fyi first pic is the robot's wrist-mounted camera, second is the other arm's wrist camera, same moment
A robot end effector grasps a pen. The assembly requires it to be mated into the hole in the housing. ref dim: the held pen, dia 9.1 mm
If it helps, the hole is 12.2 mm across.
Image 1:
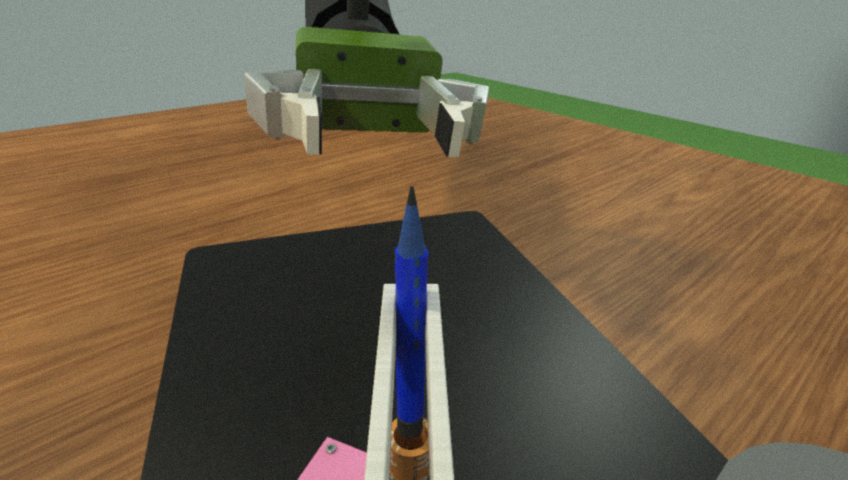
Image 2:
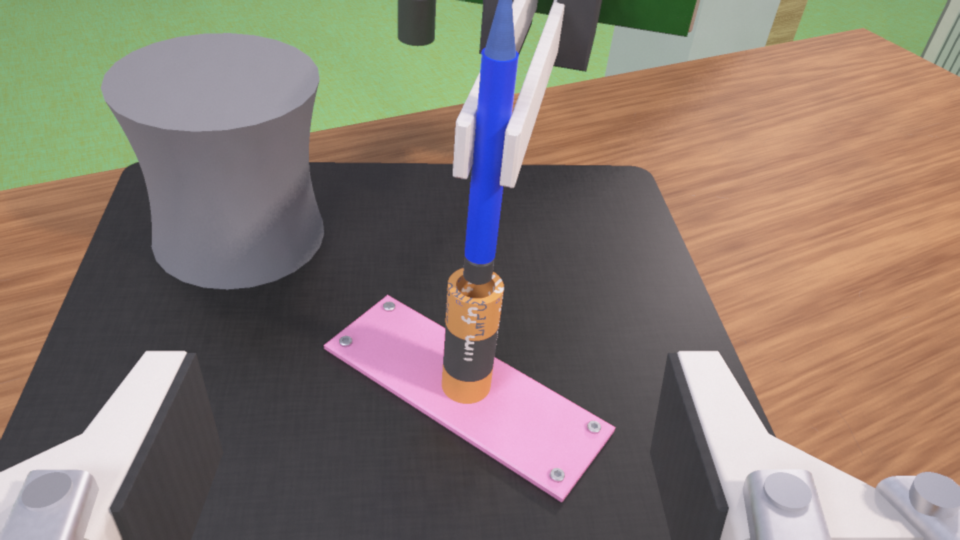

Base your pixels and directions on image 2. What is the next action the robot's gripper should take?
It's lined up and straight, so push it straight in.
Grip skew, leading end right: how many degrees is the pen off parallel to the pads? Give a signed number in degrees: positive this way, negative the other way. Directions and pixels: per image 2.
0
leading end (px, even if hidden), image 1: x=410, y=429
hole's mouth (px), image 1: x=410, y=434
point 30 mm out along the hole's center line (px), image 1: x=411, y=372
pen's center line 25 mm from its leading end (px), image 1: x=410, y=377
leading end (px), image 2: x=477, y=277
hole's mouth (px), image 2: x=475, y=285
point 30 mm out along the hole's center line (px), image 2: x=483, y=206
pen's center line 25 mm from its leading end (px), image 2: x=484, y=211
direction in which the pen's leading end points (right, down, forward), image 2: [-0.08, 0.75, 0.65]
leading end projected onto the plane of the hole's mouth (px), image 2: x=476, y=284
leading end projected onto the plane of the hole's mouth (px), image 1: x=410, y=435
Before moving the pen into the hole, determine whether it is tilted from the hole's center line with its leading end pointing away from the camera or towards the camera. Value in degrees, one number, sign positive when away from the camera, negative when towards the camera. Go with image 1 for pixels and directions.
0
